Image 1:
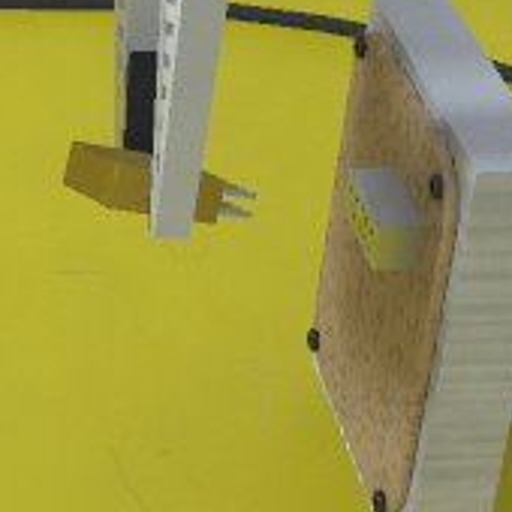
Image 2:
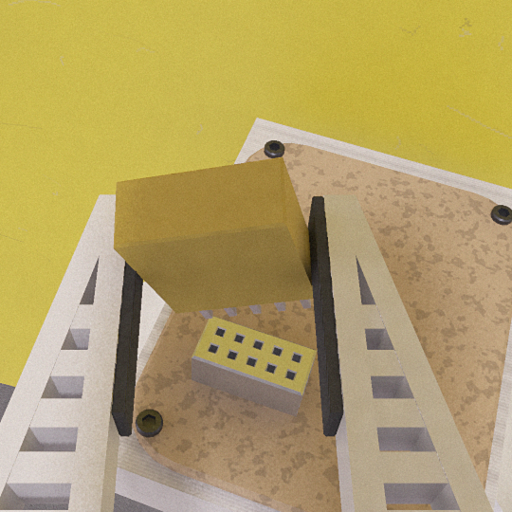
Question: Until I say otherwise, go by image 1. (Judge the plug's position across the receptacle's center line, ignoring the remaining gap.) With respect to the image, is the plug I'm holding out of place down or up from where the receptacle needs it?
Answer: up
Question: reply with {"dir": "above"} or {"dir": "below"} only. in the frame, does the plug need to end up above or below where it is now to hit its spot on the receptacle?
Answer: {"dir": "below"}
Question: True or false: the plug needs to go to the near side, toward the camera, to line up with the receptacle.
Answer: False
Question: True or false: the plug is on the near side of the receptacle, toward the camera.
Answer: True
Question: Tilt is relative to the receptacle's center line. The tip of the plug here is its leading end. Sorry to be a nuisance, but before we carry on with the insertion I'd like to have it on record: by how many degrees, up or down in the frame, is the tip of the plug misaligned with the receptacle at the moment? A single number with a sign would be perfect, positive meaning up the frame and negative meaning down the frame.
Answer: -8.1°
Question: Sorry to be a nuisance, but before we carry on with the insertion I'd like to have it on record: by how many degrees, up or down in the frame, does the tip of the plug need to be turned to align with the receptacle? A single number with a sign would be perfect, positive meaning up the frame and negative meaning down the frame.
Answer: +8.1°
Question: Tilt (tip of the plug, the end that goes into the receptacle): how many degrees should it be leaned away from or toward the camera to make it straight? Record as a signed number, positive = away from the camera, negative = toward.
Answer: -18.8°
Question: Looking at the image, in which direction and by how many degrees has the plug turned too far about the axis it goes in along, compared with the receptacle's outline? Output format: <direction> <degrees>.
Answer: counterclockwise 20.1
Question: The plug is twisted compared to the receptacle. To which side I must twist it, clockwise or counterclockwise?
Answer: Clockwise
